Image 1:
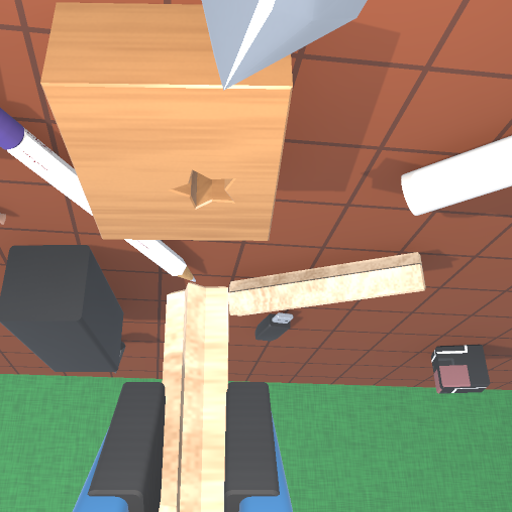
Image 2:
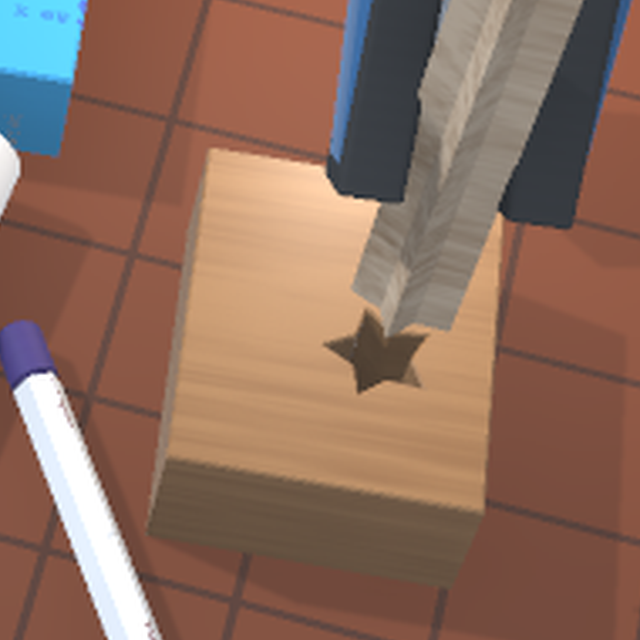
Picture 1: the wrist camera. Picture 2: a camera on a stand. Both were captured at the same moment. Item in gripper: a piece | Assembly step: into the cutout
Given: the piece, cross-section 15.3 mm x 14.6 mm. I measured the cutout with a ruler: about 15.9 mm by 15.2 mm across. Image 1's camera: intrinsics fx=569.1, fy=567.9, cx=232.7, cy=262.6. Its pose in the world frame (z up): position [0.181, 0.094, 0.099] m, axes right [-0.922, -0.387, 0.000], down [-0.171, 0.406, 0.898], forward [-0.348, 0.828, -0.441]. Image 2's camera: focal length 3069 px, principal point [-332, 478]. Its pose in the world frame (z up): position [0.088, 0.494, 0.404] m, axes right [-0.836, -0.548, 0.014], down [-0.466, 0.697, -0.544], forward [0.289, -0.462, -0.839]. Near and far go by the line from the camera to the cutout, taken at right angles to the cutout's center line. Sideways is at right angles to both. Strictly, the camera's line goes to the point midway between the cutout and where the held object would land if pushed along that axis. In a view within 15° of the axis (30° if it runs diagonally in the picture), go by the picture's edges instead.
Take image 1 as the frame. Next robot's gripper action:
Swing the piece's rear end 2 degrees toward the camera, pivoting on its leading end. Shift the piece 7.6 mm toward the camera. Then guide it straight in.
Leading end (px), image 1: [201, 292]
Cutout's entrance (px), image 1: [205, 190]
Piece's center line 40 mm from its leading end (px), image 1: [196, 471]
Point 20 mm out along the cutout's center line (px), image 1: [203, 264]
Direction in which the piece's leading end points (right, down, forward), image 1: [0.00, -0.91, 0.40]
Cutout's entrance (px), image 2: [380, 353]
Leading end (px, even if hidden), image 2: [405, 300]
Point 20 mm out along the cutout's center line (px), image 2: [408, 275]
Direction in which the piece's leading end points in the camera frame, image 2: [0.00, 0.51, 0.86]
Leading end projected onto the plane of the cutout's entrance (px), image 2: [371, 393]
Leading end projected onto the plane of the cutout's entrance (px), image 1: [203, 207]
